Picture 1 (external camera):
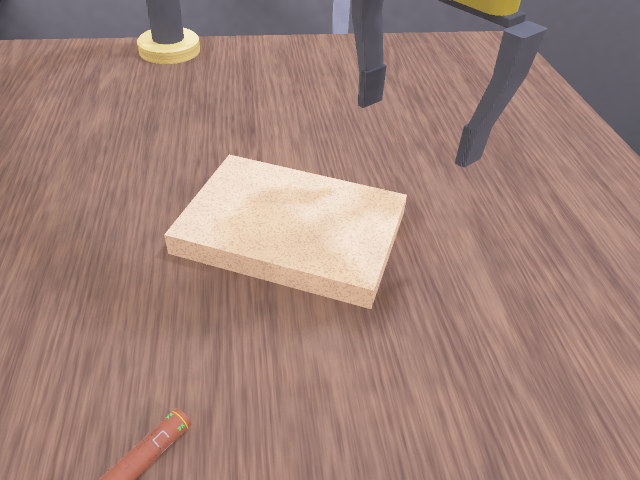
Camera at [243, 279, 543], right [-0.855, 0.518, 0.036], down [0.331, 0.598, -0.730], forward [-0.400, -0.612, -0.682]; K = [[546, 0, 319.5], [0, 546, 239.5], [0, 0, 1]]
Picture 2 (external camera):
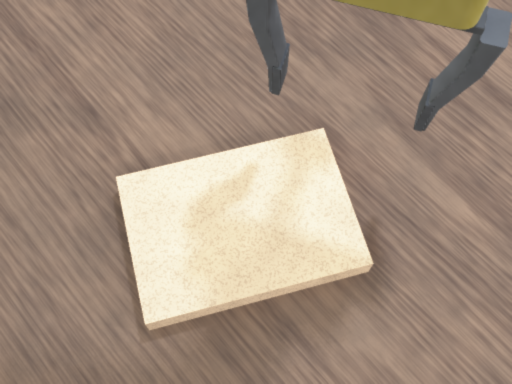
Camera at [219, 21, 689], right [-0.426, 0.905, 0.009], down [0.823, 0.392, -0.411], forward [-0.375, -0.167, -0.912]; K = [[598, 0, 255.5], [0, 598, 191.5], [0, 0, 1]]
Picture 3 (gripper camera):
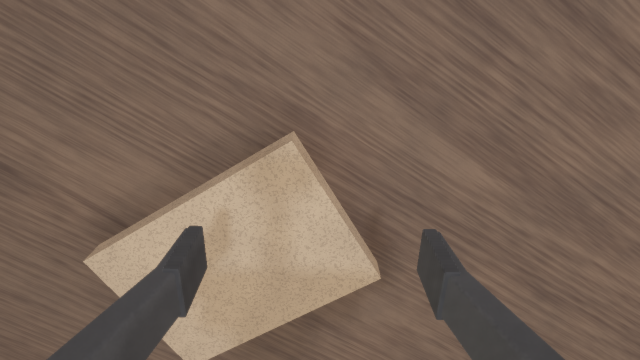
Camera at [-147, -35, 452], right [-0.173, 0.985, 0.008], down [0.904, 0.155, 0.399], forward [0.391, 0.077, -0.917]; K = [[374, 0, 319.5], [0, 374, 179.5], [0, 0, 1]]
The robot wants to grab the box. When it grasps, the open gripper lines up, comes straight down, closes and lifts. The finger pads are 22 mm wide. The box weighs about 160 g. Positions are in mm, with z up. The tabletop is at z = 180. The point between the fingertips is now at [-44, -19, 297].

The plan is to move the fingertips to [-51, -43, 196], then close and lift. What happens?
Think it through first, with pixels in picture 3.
Open fingertips: [210, 155] and [355, 158]
Their height above the table: 16 mm
Way in: clear.
The fingers overlap it by 8 mm from their tips.
They meet a corner or a slope.
That's too steep for friction to hold.
Answer: It slips out as the fingers close.

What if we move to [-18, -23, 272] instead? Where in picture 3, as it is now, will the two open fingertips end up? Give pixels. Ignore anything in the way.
[207, 259] and [389, 262]

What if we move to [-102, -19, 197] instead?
[250, 92] and [405, 95]
